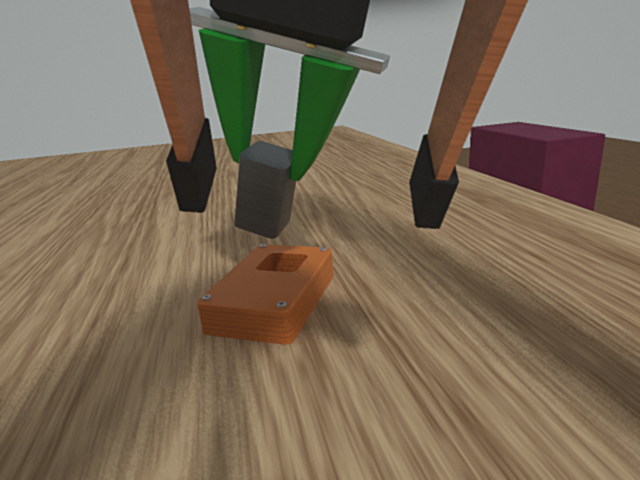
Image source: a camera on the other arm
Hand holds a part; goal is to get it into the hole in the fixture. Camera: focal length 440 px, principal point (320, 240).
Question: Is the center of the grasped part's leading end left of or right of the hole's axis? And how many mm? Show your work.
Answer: Lower end at (262, 222), hole at (282, 262)
Gap along the axis ≈ 32.5 mm
Pushed straight in, it lands at (268, 270)
Its miss has a component of 14.2 px left
Scale that way ≈ 1.55 px/mm
Offset = 14.2 / 1.55 = 9.2 mm
=> Left, 9.2 mm

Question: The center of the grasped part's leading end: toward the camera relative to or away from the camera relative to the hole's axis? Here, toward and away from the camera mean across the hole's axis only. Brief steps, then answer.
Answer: Lower end at (262, 222), hole at (282, 262)
Gap along the axis ≈ 32.5 mm
Pushed straight in, it lands at (268, 270)
Its miss has a component of 6.7 px toward the camera
Scale that way ≈ 0.62 px/mm
Offset = 6.7 / 0.62 = 10.8 mm
=> Toward

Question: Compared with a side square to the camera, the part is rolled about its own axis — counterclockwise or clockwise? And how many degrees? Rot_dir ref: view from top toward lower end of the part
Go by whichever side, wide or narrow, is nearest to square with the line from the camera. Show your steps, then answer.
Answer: Across its lower end, its midline runs from (242, 215) to (283, 229)
Square to the camera, that would run from (239, 219) to (285, 225)
So it's rolled about 20° clockwise
=> Clockwise, 20°

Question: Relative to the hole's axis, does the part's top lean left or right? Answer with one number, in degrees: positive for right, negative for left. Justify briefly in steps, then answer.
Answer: Lower end at (262, 222)
30 mm back along its center line: (268, 178)
If it were straight, that would be at (256, 173)
The difference has a component of 11.0 px right
At about 1.74 px/mm, that's 11.0 / 1.74 = 6.3 mm
Its top leans asin(6.3 / 30) = 12° that way, so its lower end points left
=> +12

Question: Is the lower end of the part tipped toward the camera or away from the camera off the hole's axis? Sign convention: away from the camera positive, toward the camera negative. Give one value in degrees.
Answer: +15

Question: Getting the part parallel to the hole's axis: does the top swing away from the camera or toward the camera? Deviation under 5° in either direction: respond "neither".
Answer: Away

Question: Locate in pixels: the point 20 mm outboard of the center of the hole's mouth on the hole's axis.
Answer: (278, 233)

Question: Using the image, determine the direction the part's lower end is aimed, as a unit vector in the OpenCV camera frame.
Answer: [-0.18, 0.81, 0.55]

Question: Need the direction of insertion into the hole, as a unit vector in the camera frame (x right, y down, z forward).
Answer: [0.07, 0.93, 0.36]
